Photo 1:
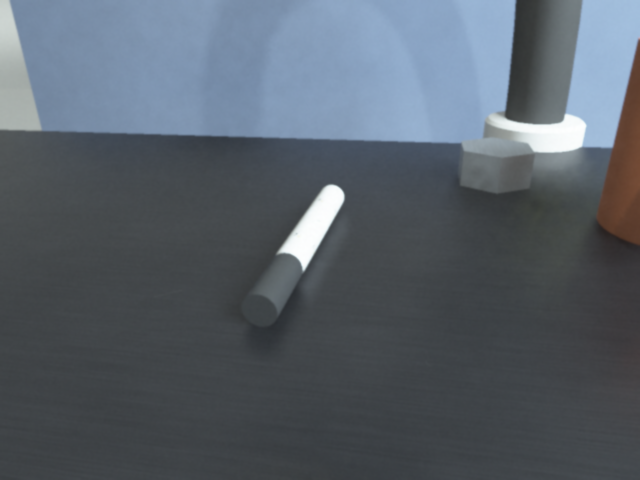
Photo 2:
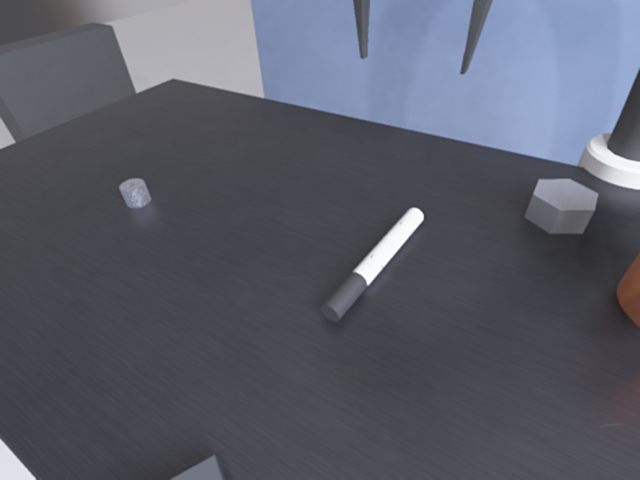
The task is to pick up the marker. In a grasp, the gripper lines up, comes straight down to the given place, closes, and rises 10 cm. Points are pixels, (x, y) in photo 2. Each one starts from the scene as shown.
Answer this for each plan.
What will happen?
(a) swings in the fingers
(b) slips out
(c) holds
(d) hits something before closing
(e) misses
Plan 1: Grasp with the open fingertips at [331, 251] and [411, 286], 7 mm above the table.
c
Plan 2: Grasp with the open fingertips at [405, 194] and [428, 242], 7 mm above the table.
b
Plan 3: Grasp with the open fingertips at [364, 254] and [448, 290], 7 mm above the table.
c
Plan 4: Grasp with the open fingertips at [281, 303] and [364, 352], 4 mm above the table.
e
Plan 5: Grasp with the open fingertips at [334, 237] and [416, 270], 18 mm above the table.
e
